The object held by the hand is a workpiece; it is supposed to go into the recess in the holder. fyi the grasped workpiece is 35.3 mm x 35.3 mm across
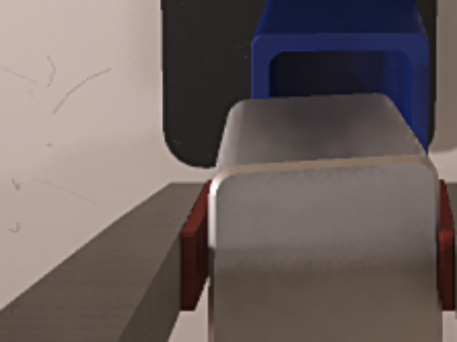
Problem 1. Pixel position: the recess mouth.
[340, 120]
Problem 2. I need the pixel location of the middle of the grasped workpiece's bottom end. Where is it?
[313, 181]
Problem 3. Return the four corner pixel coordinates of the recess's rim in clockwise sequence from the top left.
[268, 51], [412, 49], [411, 188], [269, 190]
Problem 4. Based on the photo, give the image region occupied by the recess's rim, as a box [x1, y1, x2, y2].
[268, 49, 412, 190]
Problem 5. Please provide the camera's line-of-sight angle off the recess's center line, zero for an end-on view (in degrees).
25°
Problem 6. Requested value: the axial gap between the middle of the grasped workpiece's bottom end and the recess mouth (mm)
30.9 mm
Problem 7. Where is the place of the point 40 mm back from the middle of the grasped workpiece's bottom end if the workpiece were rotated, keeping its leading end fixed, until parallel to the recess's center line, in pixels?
[301, 320]
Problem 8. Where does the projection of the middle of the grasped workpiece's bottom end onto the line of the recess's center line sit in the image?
[339, 186]
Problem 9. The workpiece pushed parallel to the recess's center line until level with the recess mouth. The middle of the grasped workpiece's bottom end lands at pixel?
[318, 116]
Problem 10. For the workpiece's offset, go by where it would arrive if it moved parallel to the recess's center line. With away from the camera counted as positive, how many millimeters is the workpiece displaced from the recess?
-1.0 mm
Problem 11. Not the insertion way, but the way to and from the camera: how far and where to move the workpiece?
1.0 mm farther from the camera
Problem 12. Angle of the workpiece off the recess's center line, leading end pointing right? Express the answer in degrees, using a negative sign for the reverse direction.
-5
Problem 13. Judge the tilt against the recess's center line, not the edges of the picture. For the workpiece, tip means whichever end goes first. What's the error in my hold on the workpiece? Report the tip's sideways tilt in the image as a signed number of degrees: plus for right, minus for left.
-5°
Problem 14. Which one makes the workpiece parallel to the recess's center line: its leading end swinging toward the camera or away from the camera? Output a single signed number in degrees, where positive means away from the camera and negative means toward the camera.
-10
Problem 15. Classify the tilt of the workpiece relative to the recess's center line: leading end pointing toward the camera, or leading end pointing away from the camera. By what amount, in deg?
away, 10°
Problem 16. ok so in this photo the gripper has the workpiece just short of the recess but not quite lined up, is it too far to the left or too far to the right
too far to the left
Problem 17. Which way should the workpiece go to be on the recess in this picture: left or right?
right
